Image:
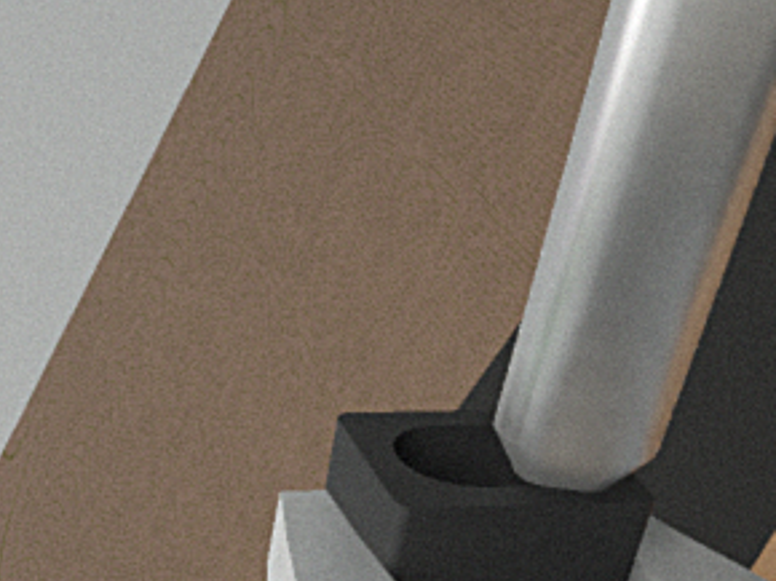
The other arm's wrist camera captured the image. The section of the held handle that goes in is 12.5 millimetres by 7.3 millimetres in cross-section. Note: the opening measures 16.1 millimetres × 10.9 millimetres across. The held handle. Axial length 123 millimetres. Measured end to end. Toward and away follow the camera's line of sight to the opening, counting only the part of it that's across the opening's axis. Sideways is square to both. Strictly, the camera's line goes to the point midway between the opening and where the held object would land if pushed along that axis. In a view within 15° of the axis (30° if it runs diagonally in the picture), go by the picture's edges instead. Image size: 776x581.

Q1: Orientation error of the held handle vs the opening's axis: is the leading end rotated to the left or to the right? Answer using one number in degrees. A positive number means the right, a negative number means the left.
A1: -1
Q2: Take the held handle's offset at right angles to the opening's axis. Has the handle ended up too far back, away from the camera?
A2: No
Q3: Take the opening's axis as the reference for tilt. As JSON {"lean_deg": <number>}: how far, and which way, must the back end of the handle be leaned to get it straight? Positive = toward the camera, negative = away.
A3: {"lean_deg": -2}
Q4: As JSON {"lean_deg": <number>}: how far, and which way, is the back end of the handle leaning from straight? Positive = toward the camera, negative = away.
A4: {"lean_deg": 2}
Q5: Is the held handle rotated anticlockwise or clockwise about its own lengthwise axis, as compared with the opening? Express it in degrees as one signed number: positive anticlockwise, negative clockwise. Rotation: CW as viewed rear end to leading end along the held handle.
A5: -17
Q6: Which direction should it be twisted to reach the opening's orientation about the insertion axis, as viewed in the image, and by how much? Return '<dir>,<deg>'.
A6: counterclockwise,17
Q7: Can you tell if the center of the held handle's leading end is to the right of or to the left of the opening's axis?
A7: Right
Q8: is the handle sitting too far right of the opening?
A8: yes
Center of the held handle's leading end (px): [561, 474]
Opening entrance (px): [487, 454]
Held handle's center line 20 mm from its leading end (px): [631, 257]
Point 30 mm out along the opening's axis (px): [572, 113]
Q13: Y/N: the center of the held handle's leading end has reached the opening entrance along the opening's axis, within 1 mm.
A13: Yes
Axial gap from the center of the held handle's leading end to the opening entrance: 0 mm
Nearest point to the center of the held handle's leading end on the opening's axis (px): [487, 451]
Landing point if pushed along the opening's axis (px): [560, 477]
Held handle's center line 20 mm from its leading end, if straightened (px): [625, 252]
